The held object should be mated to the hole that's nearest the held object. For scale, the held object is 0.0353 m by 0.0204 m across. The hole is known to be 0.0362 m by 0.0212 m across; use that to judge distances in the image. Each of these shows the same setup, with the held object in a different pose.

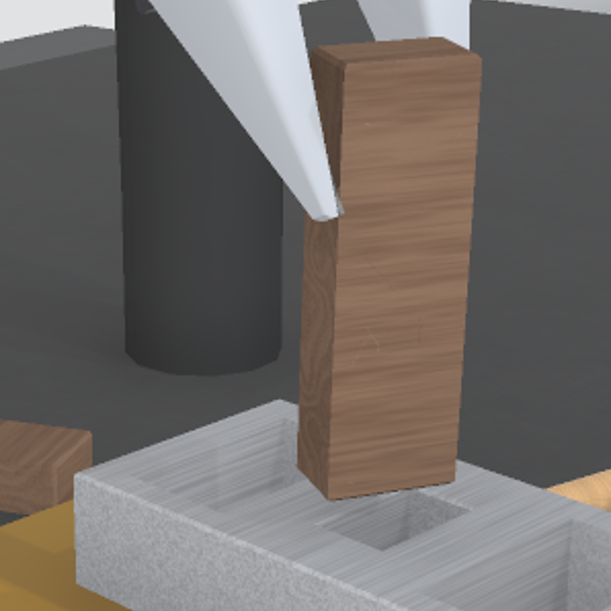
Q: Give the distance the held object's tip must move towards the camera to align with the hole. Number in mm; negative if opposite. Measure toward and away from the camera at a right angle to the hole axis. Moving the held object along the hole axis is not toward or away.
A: 0.2
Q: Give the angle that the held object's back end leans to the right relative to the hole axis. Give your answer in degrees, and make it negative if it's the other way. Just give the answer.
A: 1
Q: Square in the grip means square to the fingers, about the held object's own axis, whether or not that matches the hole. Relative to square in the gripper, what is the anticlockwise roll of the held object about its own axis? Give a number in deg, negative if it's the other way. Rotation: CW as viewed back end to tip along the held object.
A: -25
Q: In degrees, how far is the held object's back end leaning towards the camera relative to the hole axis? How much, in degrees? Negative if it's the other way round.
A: 3
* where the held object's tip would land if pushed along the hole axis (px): (374, 514)

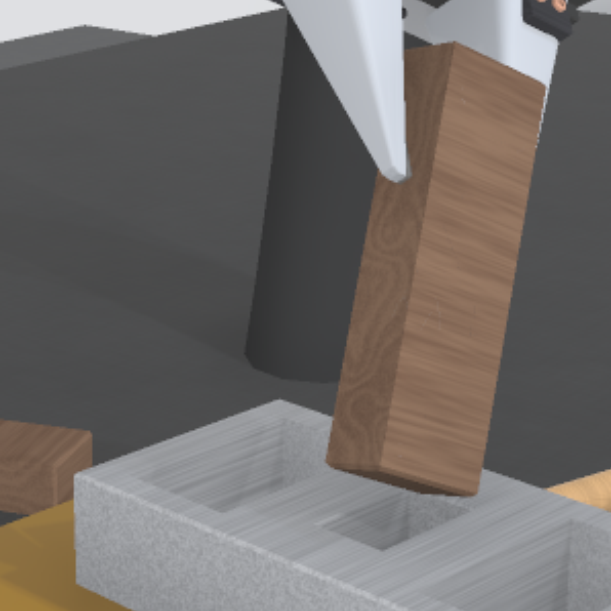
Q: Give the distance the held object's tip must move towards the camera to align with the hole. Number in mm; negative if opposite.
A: -2.2
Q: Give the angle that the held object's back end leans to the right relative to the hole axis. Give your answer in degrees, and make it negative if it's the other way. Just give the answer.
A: 8
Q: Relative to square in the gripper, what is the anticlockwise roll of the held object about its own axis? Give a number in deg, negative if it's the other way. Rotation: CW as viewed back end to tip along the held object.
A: 0
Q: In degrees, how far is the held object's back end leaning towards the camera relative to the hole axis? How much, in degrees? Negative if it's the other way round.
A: -29
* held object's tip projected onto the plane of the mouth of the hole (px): (399, 519)

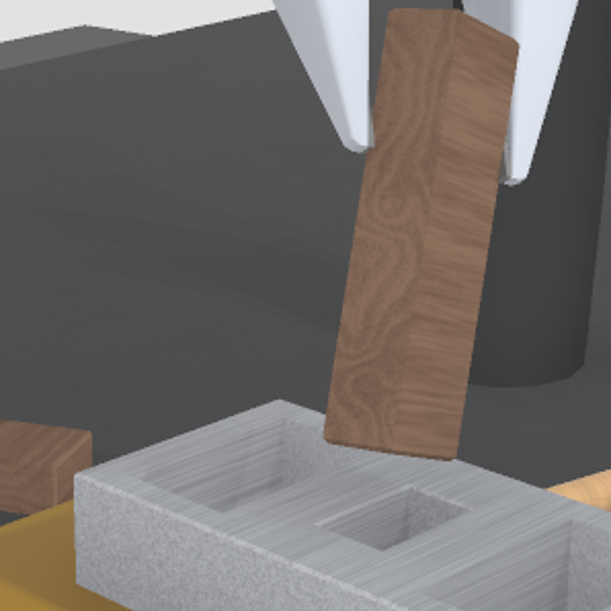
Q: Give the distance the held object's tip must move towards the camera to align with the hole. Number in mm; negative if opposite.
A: 4.2
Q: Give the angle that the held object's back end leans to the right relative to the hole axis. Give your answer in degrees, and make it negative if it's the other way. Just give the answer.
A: 7
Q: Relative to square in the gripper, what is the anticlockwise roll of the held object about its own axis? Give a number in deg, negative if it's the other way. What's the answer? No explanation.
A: 31
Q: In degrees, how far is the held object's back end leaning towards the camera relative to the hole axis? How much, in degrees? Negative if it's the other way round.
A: -21
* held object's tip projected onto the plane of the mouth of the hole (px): (387, 509)

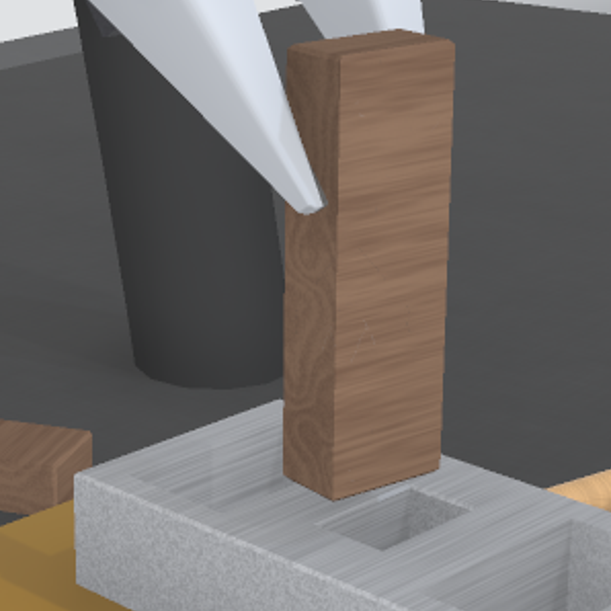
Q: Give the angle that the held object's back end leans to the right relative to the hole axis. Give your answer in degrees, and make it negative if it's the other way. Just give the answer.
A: 0
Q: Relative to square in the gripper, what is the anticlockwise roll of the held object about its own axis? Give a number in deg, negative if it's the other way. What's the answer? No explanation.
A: -11
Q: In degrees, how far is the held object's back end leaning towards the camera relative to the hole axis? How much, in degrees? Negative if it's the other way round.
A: 0
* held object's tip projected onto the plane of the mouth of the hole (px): (360, 515)

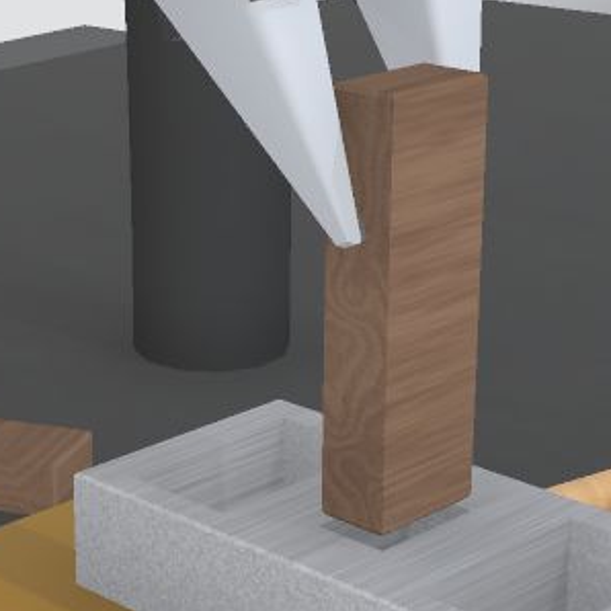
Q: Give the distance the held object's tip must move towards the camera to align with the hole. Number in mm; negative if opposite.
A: 0.0
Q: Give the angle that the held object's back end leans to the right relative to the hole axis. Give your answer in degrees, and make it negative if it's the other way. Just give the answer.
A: 0
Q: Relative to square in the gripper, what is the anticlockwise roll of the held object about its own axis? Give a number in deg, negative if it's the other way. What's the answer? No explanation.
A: 0
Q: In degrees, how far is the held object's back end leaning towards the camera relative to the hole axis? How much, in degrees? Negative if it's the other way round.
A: 0
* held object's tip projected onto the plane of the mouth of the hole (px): (396, 515)

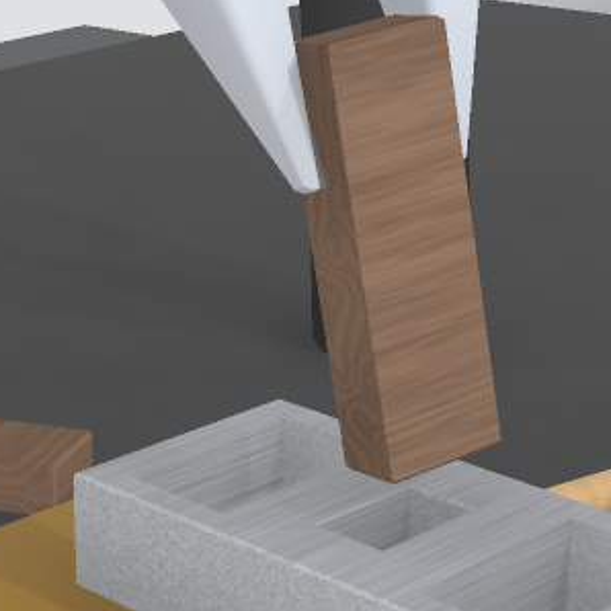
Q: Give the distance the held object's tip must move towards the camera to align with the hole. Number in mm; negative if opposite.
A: 7.6
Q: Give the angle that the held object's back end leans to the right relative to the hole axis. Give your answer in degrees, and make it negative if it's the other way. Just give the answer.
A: -9
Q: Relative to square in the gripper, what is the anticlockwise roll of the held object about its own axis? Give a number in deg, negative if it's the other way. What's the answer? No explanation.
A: 0
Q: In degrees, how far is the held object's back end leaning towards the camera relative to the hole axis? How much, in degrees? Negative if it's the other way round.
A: -2
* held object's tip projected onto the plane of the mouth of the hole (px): (422, 505)

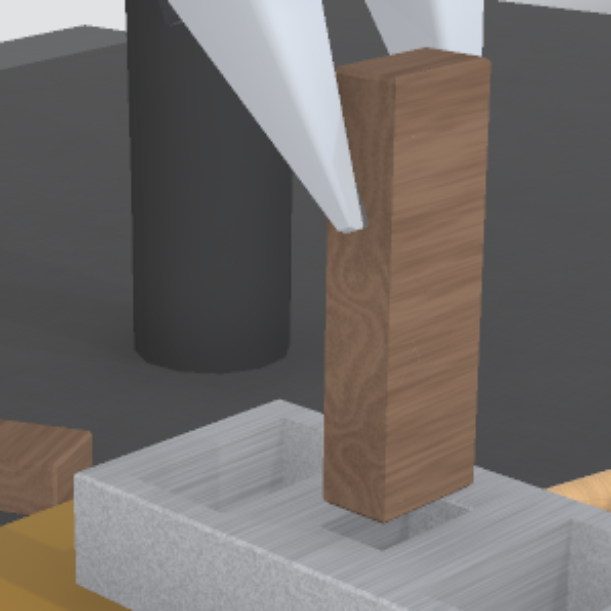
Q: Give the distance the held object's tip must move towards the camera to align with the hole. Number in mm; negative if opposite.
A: -2.2
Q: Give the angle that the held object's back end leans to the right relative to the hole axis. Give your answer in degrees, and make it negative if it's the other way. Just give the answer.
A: 0
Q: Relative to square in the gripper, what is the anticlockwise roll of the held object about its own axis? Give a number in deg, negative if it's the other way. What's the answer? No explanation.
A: 0
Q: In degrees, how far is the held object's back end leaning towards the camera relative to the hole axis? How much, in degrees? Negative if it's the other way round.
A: 0
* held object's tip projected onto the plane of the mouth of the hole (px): (397, 519)

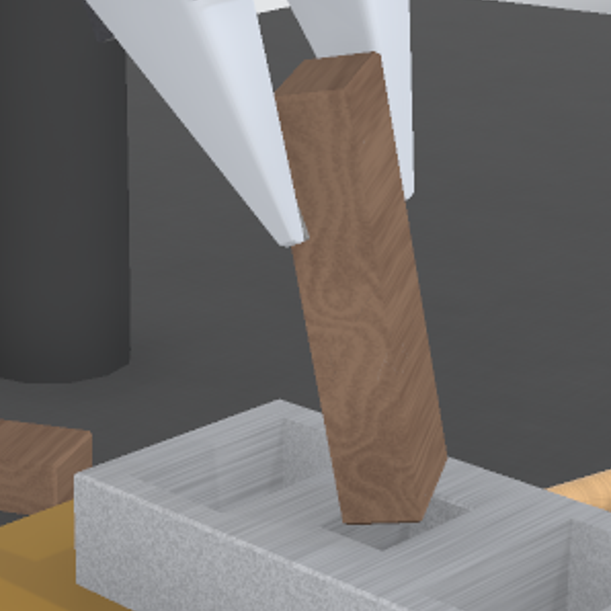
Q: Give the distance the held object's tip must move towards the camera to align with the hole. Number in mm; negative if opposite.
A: -0.1
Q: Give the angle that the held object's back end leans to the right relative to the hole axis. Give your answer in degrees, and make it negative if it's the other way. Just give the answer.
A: -10
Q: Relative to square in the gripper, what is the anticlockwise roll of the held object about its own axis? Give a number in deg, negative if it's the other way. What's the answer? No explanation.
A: 19
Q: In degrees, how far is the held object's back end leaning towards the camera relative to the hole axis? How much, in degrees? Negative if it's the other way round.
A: 2
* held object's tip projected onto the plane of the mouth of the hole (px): (396, 516)
